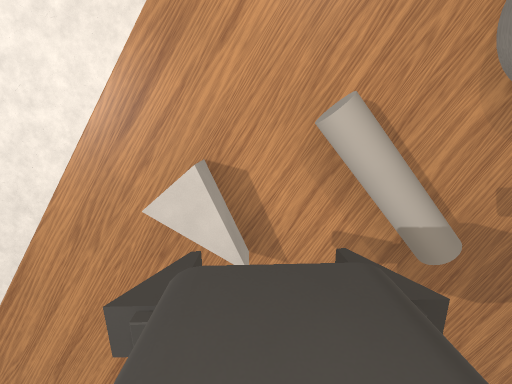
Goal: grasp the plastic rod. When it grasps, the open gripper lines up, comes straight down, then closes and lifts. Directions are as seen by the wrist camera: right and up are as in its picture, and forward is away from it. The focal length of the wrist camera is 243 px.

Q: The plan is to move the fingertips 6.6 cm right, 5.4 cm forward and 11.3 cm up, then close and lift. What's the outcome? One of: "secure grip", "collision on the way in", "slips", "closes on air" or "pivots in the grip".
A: slips

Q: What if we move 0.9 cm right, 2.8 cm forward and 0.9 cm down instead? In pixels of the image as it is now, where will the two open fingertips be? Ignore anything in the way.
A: [224, 264] and [335, 262]

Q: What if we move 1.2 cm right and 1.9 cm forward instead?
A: [227, 253] and [343, 251]

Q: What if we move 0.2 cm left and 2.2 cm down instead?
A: [199, 301] and [332, 298]

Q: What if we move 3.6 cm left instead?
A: [137, 262] and [270, 259]

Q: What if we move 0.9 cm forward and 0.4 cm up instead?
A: [205, 251] and [330, 249]

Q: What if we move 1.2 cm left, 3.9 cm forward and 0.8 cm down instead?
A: [197, 257] and [300, 255]

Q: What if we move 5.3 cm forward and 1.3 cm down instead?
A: [217, 258] and [312, 256]

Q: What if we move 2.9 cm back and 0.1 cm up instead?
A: [186, 280] and [357, 276]
